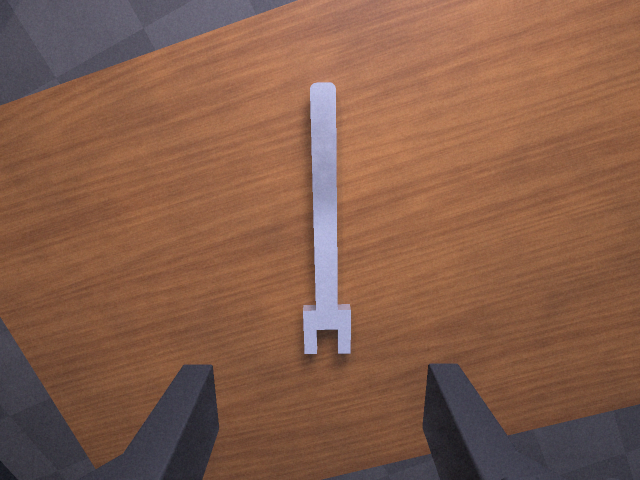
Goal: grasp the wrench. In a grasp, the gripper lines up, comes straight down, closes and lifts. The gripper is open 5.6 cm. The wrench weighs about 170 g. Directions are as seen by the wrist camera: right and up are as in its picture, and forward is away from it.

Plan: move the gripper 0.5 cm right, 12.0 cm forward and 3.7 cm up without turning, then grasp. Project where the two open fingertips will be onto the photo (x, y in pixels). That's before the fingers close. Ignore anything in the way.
(280, 249) and (375, 249)

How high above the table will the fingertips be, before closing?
1.5 cm

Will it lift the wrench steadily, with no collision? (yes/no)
no

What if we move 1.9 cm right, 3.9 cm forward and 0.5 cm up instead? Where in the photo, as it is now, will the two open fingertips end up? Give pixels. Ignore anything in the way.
(296, 341) and (447, 341)
